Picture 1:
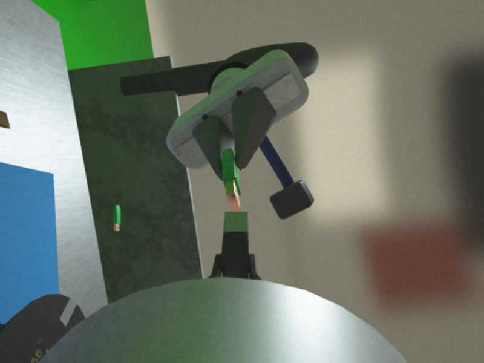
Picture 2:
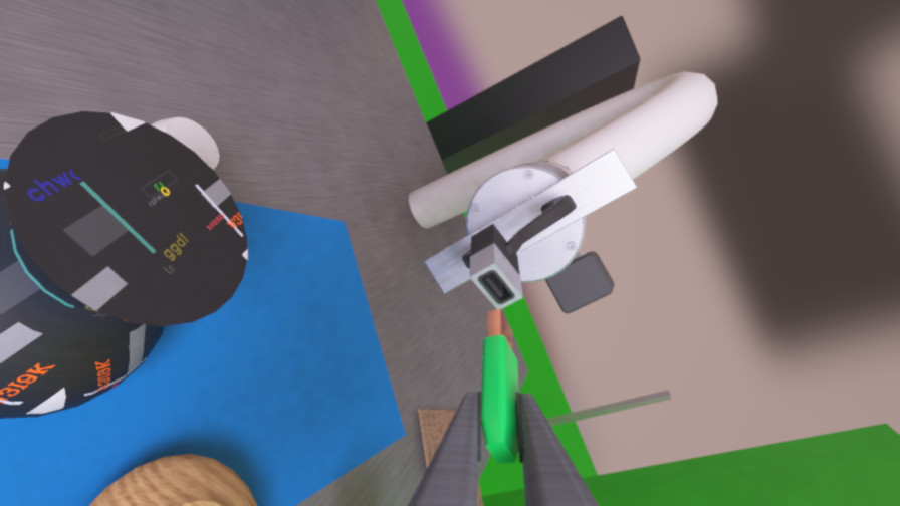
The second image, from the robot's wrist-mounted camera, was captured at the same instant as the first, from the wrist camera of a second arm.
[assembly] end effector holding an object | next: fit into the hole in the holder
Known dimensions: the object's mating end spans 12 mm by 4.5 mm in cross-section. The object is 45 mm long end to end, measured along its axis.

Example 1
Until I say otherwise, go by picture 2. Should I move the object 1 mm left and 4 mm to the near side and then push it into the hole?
Not yet. Swing the object's back end 6° to the near side, pivoting on its tip. Turn it 13° counterclockwise, as seen from its back end. Then make that move, and slide it straight in.
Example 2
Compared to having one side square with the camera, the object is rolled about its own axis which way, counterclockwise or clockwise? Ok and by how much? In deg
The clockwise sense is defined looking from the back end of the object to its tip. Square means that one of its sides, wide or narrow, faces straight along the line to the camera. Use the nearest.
19° counterclockwise
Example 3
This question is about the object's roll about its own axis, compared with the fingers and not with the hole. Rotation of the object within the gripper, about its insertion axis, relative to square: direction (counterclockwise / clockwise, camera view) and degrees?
counterclockwise, 21°
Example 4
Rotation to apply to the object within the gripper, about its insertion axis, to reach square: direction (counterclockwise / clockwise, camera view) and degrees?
clockwise, 21°
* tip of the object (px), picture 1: [233, 202]
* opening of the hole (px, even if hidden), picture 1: [236, 226]
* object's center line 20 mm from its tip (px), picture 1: [231, 179]
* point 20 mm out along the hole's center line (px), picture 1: [237, 201]
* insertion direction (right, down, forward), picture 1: [0.00, 0.55, -0.84]
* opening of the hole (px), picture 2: [496, 287]
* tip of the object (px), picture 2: [500, 321]
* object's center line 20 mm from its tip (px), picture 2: [500, 371]
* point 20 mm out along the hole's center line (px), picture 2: [498, 326]
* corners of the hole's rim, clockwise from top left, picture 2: [480, 278], [492, 272], [512, 296], [500, 302]
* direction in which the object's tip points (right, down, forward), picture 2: [0.08, -0.62, 0.78]
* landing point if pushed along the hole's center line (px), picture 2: [498, 297]
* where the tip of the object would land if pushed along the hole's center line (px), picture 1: [232, 219]
